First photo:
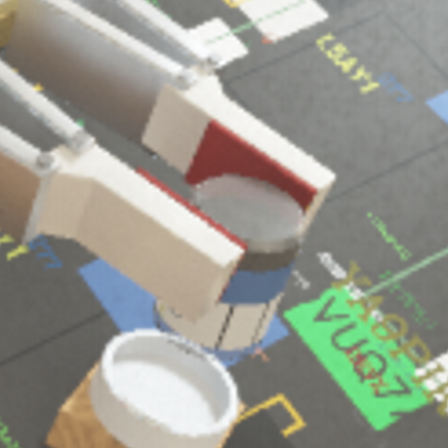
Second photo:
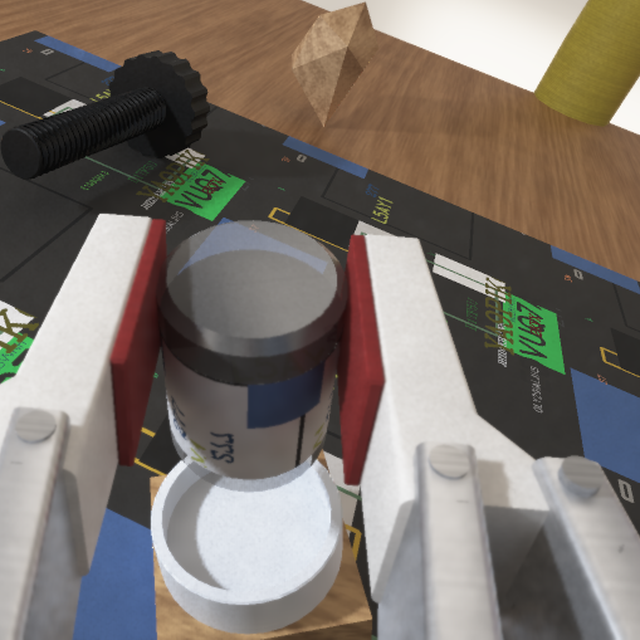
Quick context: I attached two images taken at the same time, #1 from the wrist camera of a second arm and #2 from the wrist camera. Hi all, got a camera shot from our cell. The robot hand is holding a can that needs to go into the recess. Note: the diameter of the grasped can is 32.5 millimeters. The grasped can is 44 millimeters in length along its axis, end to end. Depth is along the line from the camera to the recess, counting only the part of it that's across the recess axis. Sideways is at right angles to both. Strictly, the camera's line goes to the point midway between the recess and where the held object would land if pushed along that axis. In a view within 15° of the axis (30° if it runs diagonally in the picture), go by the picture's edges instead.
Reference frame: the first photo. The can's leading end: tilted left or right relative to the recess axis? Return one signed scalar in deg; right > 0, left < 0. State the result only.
7.0
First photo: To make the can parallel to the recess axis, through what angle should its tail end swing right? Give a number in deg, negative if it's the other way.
7.0
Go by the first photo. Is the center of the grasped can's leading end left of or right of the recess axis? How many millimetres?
Right, 1.2 mm
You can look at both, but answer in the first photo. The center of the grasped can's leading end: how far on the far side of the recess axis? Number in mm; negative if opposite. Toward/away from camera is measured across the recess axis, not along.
-2.9
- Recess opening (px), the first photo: (171, 380)
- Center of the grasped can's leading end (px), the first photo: (206, 326)
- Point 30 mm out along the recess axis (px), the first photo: (209, 312)
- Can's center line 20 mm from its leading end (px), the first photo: (224, 275)
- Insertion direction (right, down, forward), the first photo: [-0.24, 0.71, 0.66]
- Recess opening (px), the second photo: (245, 509)
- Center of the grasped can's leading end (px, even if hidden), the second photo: (248, 426)
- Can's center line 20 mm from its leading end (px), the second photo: (249, 366)
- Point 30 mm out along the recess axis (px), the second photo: (234, 424)
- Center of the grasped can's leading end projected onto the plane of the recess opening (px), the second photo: (257, 502)
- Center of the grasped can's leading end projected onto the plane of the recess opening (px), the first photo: (171, 387)
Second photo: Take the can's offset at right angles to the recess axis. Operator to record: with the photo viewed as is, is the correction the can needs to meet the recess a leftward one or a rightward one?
Leftward
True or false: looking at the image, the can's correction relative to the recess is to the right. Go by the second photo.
False
